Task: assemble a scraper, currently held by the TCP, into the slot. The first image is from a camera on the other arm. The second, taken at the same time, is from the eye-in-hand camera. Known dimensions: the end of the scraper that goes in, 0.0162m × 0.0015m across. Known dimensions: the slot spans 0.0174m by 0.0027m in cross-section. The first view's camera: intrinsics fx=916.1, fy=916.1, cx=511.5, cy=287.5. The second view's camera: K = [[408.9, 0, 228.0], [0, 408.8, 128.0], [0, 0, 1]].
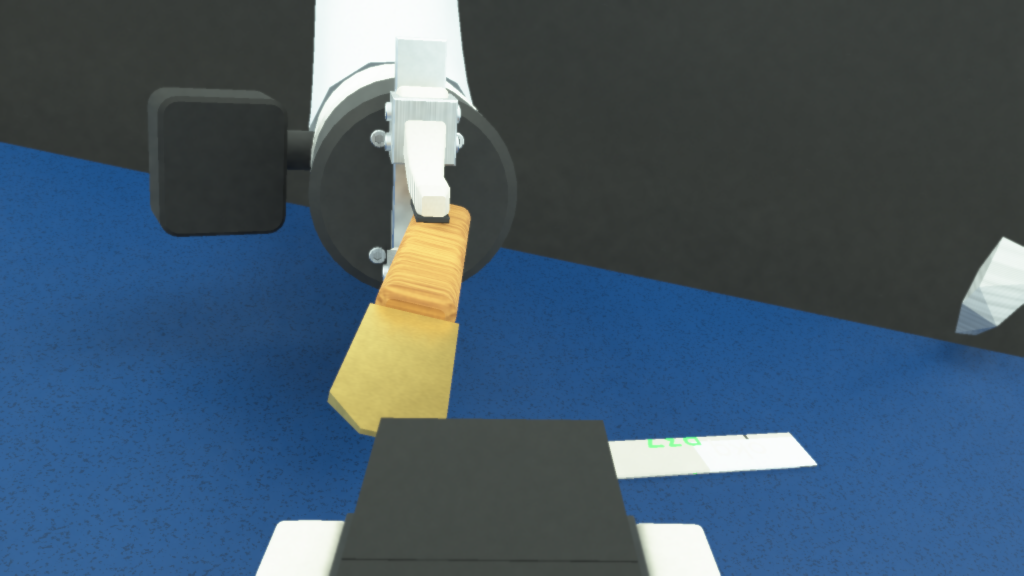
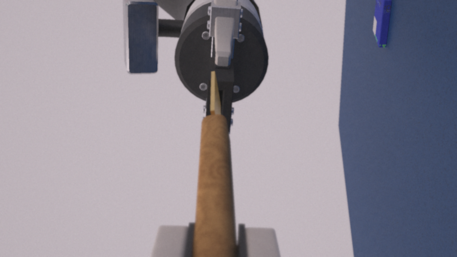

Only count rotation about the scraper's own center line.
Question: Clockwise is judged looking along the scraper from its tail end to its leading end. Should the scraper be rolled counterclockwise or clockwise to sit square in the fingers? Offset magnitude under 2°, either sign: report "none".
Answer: clockwise
